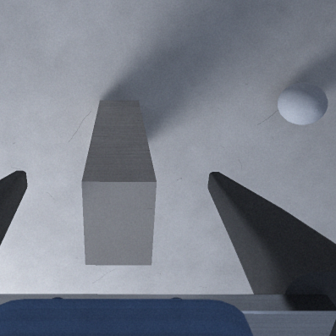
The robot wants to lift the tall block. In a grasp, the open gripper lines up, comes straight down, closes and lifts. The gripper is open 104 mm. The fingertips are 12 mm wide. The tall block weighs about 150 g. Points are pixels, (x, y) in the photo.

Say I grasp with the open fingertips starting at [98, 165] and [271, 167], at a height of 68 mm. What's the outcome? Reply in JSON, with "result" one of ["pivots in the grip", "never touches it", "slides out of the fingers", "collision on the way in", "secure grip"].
{"result": "collision on the way in"}
